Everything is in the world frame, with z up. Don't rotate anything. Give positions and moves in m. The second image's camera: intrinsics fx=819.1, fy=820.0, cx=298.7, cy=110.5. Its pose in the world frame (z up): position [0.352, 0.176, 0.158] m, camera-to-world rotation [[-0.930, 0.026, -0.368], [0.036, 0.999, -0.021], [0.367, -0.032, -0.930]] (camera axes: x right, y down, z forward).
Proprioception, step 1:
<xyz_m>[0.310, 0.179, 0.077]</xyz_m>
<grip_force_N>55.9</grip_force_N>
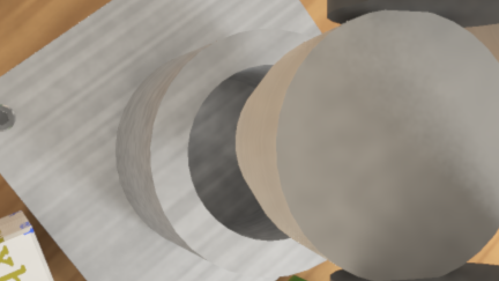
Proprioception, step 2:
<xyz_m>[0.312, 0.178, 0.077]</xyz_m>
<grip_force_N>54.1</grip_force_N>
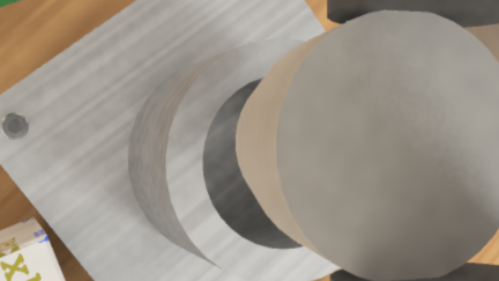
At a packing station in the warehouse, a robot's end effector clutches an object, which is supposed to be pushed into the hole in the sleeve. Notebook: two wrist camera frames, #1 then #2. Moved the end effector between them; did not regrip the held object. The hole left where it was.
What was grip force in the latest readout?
54.1 N

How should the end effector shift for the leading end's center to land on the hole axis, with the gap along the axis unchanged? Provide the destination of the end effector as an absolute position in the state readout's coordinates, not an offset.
[0.310, 0.181, 0.077]

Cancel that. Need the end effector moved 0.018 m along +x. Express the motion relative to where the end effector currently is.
[0.018, 0.000, 0.000]
